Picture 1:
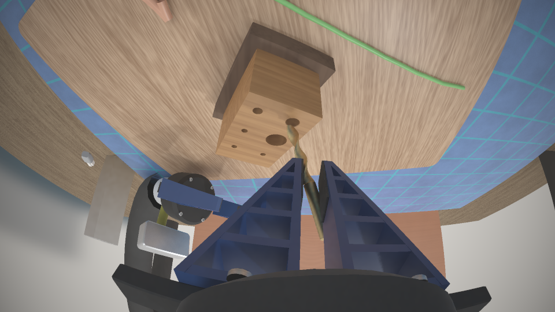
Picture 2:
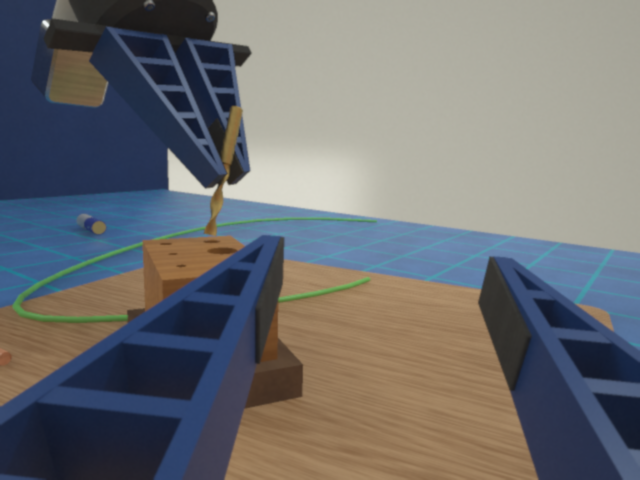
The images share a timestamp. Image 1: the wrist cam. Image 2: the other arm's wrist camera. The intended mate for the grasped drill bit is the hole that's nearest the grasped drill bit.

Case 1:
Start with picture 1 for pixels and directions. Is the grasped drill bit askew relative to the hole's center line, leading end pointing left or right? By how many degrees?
Left, 16°
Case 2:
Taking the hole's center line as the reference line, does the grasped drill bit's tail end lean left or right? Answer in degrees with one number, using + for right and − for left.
16
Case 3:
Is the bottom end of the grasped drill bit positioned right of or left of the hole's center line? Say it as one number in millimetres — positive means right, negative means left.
-1.0
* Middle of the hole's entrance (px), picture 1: (292, 122)
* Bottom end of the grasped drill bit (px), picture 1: (290, 127)
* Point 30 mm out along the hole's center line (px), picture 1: (291, 172)
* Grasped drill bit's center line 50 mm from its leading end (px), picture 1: (319, 214)
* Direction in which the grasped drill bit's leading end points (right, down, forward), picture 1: [-0.24, -0.85, 0.47]
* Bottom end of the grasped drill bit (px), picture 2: (209, 235)
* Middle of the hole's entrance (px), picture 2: (211, 241)
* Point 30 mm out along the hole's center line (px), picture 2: (211, 177)
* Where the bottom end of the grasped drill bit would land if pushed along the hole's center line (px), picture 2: (209, 241)
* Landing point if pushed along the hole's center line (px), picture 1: (290, 122)
